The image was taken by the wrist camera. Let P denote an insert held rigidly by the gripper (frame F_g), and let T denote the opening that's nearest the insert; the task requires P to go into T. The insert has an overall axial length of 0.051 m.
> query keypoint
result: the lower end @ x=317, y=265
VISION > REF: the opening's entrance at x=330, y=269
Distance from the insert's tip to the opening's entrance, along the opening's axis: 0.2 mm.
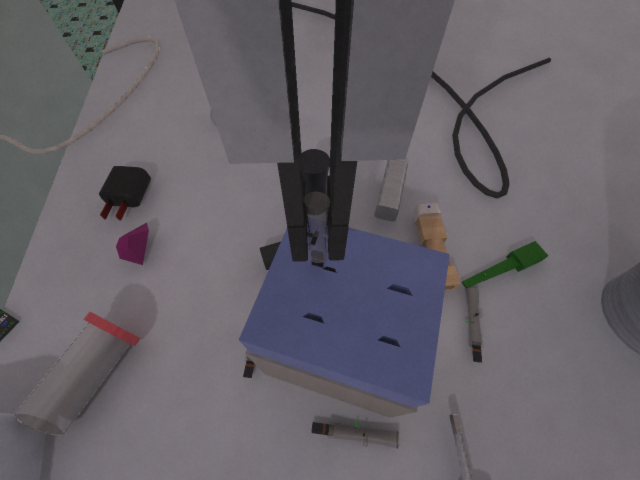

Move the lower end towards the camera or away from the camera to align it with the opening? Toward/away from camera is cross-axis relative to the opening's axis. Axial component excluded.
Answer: Towards
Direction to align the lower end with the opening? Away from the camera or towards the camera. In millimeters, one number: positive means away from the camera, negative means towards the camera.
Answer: -1.8
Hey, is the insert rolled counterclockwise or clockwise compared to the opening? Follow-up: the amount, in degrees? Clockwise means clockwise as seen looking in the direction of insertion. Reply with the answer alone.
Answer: 0 degrees
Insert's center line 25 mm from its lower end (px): x=317, y=238
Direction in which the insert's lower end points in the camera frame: [0.00, 0.50, 0.86]
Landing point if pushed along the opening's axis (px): x=317, y=265
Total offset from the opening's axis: 6.1 mm
